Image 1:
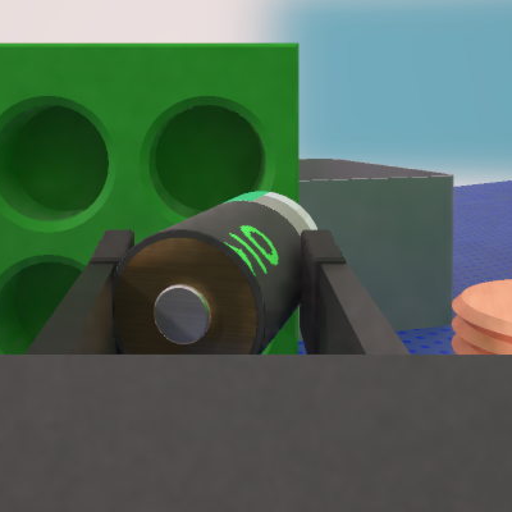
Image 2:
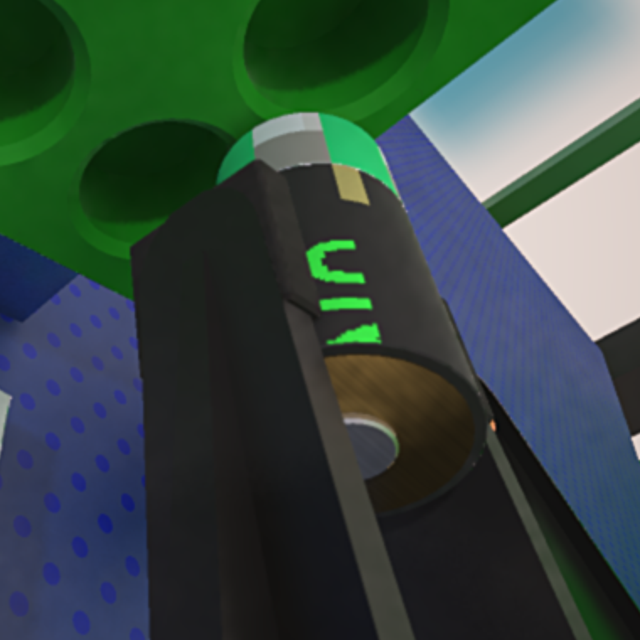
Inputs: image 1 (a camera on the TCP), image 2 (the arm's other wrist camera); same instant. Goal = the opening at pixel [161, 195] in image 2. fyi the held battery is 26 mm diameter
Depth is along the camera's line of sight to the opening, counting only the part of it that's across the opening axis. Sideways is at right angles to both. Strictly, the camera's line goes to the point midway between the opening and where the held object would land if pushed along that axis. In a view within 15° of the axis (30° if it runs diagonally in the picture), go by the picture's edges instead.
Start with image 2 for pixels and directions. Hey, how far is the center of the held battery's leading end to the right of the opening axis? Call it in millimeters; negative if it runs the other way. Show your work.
Tip at (300, 189), opening at (161, 195)
Gap along the axis ≈ 6.1 mm
Pushed straight in, it lands at (288, 164)
Its miss has a component of 130.7 px to the right
Scale that way ≈ 6.3 px/mm
Offset = 130.7 / 6.3 = 20.7 mm
=> 20.7
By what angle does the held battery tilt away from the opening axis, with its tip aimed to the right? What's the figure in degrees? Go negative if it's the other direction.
9
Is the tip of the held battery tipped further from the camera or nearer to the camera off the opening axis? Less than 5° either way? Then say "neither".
Further
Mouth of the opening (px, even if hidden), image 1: (207, 322)
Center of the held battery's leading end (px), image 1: (263, 251)
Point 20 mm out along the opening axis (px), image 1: (206, 350)
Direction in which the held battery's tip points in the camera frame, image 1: [0.30, -0.04, 0.95]
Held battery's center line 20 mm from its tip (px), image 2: (314, 265)
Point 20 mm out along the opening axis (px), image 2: (185, 288)
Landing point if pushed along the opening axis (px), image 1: (262, 246)
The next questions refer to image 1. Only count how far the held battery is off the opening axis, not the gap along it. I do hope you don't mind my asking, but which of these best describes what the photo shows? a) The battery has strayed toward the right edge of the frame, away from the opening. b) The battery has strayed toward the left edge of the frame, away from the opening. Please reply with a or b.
a
